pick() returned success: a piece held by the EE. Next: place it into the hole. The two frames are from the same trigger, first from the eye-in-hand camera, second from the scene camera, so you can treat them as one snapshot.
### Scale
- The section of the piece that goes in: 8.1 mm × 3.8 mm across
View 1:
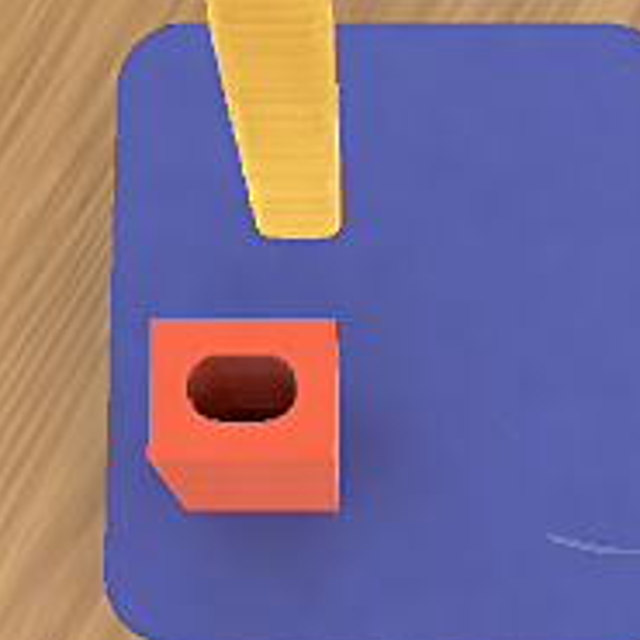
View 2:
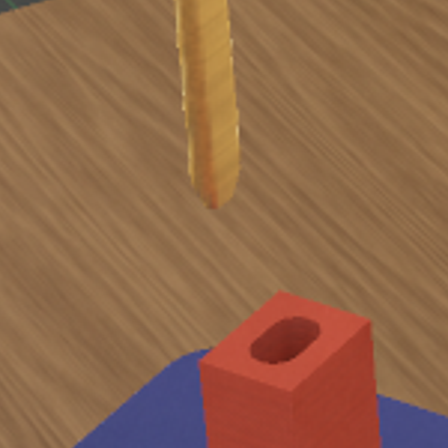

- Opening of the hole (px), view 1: (242, 387)
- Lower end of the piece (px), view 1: (300, 226)
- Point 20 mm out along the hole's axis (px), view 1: (229, 350)
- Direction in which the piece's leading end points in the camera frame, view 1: [-0.01, 0.19, 0.98]
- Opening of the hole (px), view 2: (285, 340)
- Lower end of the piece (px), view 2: (218, 199)
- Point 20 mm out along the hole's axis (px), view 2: (272, 206)
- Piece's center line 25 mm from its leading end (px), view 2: (203, 27)
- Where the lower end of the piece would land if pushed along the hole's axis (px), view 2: (228, 290)
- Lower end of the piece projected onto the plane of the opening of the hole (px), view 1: (303, 259)
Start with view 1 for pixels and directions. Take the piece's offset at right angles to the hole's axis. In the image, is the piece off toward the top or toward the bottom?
Top
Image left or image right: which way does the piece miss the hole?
Image right
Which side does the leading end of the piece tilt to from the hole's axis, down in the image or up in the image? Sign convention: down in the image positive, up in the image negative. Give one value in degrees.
-1.0
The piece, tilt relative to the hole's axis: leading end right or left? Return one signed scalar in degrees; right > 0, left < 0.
0.2
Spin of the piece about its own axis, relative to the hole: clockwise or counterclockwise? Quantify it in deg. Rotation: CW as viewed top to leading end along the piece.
Clockwise, 0.4°
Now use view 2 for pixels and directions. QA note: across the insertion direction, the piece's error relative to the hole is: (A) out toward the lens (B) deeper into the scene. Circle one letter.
B
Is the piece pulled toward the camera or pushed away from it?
pushed
